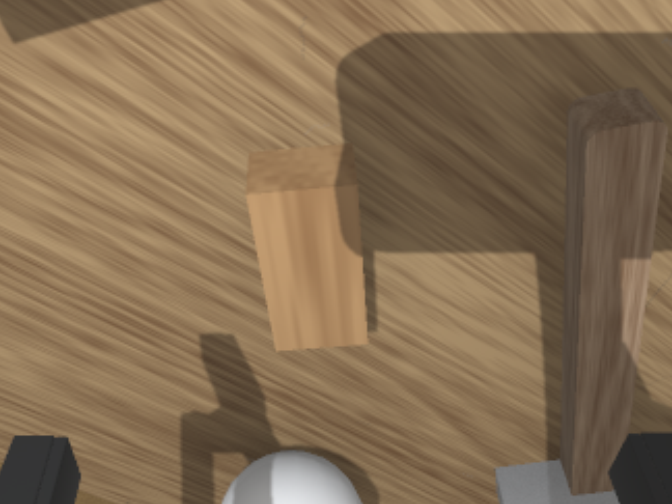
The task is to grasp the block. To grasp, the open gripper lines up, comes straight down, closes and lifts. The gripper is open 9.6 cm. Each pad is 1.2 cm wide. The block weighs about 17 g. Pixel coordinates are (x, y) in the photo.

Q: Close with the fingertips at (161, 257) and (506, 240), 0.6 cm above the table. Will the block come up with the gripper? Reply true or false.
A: true
